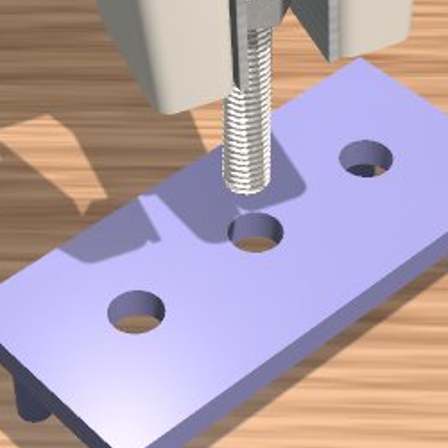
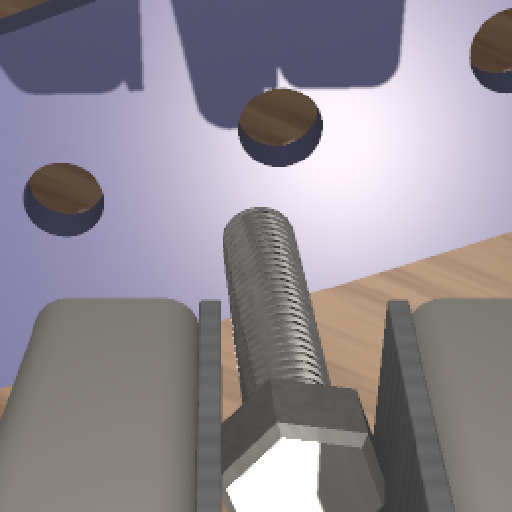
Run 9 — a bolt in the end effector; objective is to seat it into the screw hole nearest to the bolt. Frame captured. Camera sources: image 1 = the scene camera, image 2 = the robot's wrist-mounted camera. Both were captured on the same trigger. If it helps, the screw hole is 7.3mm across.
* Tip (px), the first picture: (246, 179)
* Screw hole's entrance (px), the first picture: (255, 232)
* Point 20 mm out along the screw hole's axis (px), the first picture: (253, 118)
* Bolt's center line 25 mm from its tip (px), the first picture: (247, 20)
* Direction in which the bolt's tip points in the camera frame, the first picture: [0.03, 0.80, 0.60]
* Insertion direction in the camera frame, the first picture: [0.05, 0.78, 0.63]
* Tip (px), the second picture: (258, 238)
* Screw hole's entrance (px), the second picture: (280, 128)
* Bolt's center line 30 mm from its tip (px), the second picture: (300, 473)
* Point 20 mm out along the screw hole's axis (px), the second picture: (298, 242)
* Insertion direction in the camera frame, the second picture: [-0.02, -0.62, 0.79]
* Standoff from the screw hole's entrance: 13.4 mm
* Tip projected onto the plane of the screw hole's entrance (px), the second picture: (250, 164)
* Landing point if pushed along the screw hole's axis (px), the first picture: (247, 254)
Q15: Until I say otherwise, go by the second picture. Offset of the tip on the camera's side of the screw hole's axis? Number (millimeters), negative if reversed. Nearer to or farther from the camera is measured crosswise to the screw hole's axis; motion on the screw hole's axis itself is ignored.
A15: -2.9
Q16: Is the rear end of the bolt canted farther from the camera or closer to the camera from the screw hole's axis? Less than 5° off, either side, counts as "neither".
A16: neither
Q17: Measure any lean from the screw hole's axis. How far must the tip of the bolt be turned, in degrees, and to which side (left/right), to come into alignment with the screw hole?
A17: 2 degrees, right
